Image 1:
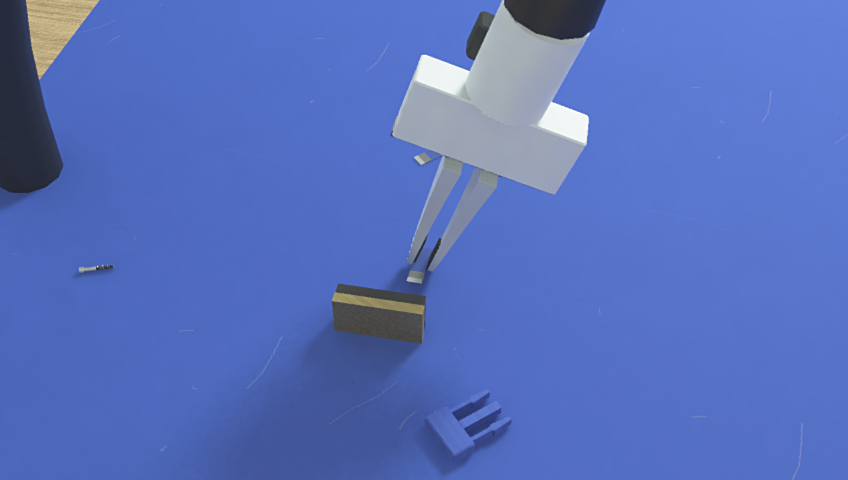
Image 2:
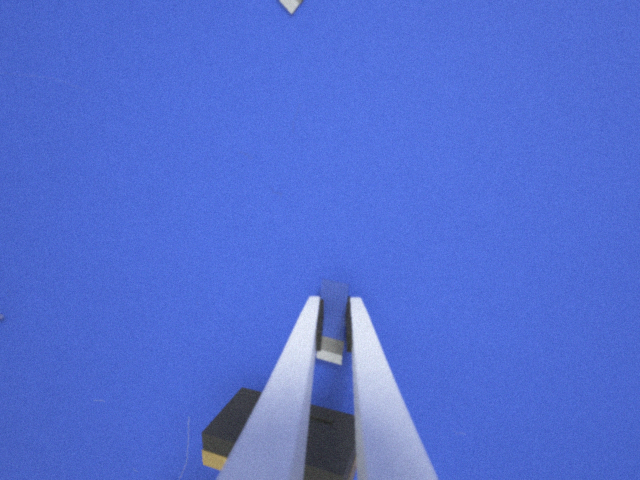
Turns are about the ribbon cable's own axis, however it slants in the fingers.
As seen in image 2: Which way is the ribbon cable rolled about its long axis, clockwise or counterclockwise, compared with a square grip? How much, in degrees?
clockwise, 19.3 degrees
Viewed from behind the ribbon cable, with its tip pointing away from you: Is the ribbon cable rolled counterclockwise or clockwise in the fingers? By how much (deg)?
clockwise, 19.3 degrees
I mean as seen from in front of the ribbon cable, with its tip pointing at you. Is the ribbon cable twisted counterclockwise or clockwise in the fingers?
counterclockwise
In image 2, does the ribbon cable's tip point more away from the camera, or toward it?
away
